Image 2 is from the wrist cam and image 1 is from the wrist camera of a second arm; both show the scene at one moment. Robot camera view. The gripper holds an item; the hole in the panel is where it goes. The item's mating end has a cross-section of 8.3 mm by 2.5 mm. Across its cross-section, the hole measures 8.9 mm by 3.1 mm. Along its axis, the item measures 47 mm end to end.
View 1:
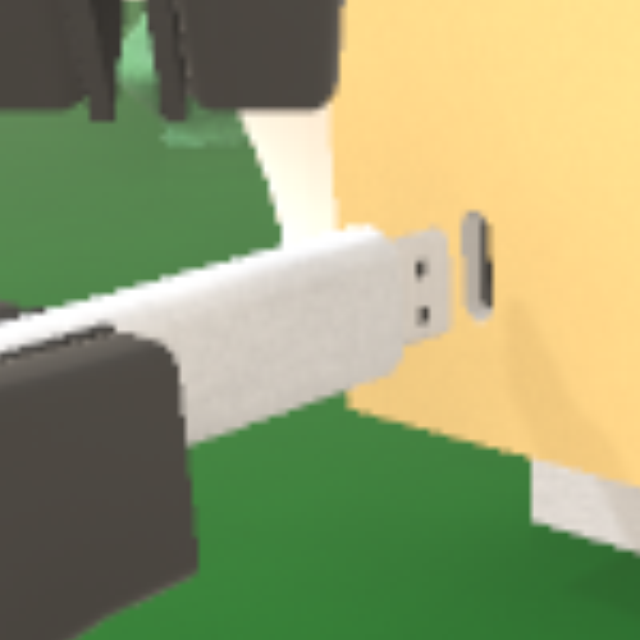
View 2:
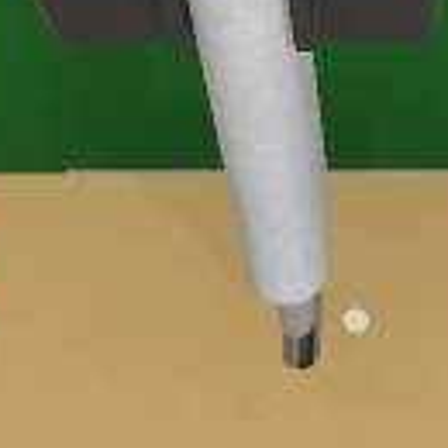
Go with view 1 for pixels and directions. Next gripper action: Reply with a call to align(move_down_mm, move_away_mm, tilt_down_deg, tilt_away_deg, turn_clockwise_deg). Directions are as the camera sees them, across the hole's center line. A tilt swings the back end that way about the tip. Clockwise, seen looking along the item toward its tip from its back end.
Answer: align(-0.2, -0.1, 0, 0, 0)

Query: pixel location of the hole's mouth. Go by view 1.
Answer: [477, 267]

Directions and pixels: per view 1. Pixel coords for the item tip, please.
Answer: [441, 280]

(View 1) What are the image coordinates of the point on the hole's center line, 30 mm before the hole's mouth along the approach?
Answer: [179, 359]

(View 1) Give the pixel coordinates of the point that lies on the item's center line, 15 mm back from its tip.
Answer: [297, 325]

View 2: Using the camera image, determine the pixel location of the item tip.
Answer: [298, 293]

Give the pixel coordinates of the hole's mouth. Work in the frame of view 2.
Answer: [302, 322]

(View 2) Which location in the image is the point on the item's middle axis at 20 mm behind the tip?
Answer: [272, 132]

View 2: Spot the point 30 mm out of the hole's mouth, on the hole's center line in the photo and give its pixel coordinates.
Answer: [262, 76]

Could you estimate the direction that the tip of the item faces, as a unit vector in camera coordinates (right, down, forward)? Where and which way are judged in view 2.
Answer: [0.00, 0.46, 0.89]

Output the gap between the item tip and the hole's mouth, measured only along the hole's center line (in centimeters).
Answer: 0.4

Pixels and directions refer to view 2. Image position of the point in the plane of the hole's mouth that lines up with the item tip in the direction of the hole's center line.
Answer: [303, 320]

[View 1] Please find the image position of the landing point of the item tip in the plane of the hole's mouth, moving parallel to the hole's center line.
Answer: [476, 269]
